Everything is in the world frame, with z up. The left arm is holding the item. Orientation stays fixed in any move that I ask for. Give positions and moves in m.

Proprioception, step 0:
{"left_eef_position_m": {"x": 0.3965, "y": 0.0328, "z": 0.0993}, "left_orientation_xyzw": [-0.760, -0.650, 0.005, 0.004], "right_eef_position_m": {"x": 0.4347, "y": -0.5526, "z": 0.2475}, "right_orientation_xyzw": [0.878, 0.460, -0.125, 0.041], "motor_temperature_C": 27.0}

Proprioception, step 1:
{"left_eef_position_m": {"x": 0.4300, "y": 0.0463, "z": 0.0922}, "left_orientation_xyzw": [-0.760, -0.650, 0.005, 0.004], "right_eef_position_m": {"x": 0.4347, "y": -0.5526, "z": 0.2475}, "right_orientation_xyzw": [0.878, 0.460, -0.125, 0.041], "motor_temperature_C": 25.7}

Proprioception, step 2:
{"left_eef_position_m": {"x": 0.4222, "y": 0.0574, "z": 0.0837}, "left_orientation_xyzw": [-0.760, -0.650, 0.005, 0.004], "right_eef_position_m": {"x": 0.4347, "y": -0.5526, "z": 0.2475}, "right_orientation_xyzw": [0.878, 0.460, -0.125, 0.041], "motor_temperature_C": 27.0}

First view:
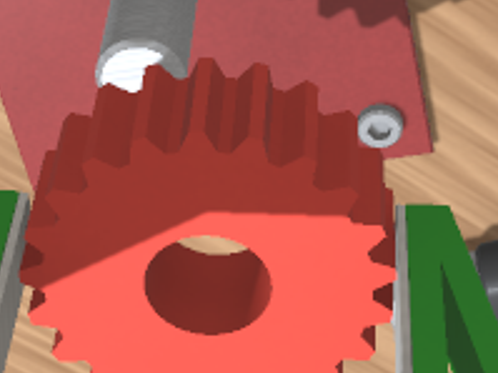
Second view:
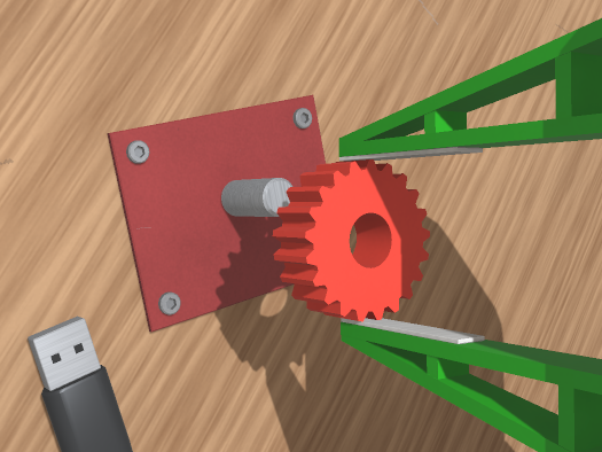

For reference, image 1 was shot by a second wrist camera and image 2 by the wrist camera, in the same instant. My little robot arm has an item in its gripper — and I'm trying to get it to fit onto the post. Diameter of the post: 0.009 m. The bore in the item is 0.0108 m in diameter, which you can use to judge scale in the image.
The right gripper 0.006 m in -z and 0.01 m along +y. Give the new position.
{"x": 0.4347, "y": -0.5426, "z": 0.2415}
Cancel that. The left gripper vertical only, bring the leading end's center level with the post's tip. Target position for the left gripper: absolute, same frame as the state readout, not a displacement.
{"x": 0.4222, "y": 0.0574, "z": 0.0636}
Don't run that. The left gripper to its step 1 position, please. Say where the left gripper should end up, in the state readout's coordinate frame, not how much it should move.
{"x": 0.4300, "y": 0.0463, "z": 0.0922}
